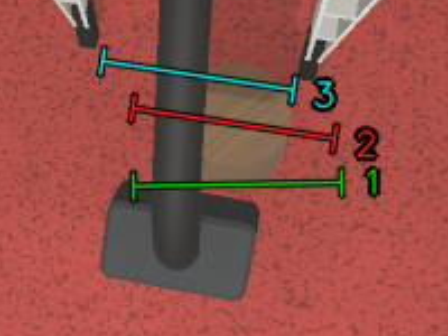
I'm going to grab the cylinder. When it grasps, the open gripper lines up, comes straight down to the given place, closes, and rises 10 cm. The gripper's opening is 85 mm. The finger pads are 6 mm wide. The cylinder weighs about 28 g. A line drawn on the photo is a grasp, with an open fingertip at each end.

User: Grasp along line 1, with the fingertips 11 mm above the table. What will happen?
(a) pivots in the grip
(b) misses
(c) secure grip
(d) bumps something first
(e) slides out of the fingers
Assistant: e
